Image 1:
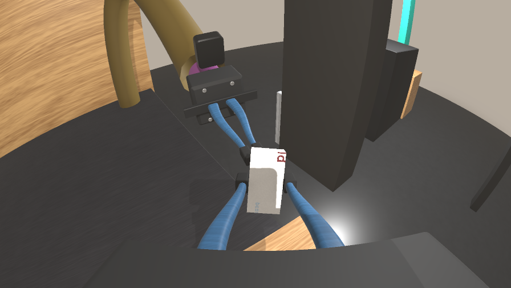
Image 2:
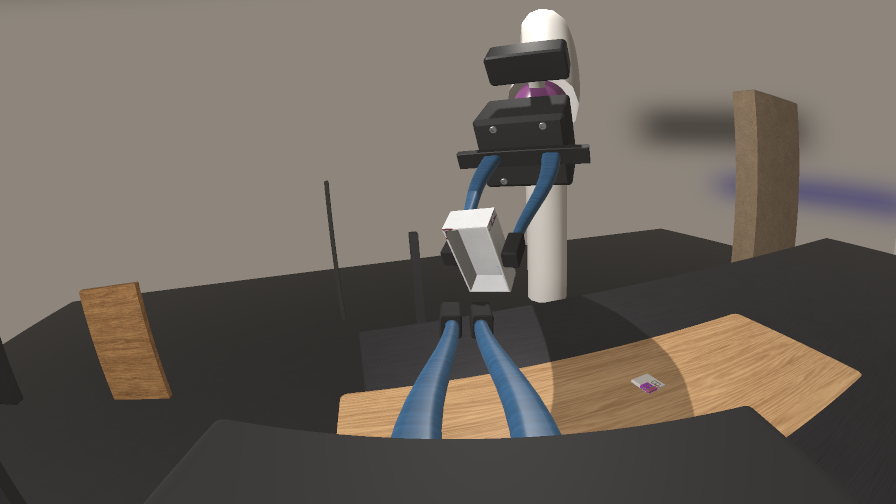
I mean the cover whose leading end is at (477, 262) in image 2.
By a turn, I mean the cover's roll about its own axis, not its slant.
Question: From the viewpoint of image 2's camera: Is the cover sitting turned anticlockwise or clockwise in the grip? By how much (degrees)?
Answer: Anticlockwise, 4°
